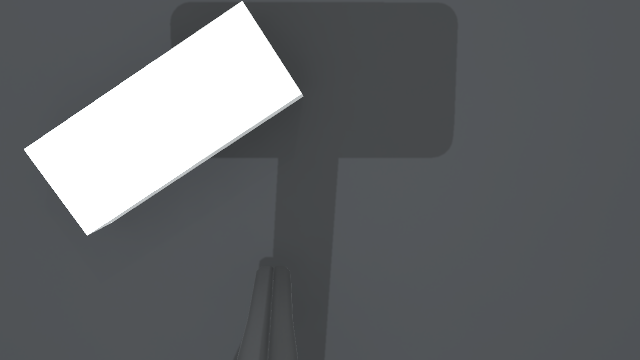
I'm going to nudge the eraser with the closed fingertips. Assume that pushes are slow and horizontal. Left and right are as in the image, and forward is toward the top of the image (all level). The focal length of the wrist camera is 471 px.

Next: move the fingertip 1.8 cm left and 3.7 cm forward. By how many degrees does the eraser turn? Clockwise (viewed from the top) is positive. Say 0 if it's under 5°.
-13

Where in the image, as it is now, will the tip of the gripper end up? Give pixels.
[197, 118]

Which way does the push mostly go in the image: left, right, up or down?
up

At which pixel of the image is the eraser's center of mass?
[171, 121]

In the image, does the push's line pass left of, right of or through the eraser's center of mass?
Right of it
